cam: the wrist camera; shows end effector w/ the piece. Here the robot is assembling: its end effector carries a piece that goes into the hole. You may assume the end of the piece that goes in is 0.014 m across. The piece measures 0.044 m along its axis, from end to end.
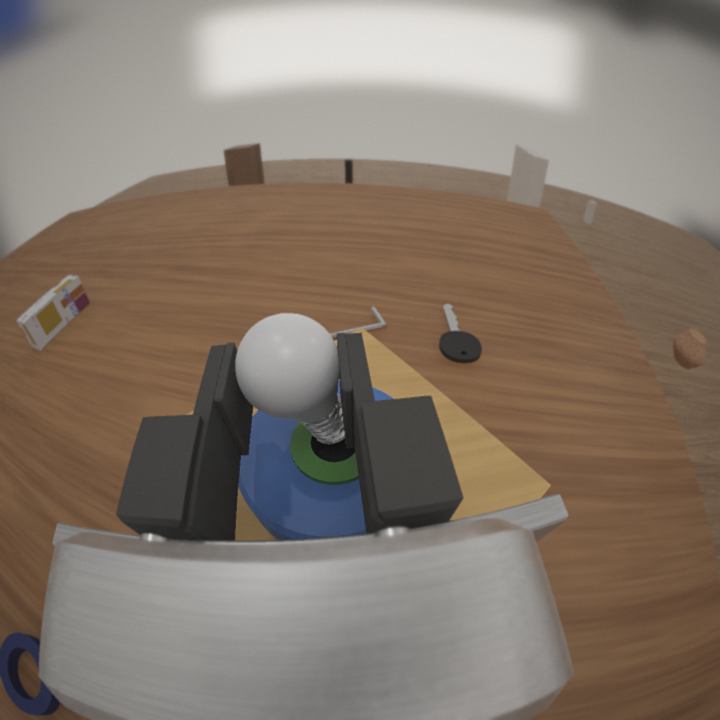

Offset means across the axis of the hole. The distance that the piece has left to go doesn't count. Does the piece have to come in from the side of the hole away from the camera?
Yes
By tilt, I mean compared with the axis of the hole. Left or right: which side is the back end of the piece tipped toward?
Left
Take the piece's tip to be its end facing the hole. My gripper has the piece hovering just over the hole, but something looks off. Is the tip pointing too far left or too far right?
Too far right.
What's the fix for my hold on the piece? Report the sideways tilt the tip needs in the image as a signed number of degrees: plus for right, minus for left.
-20°
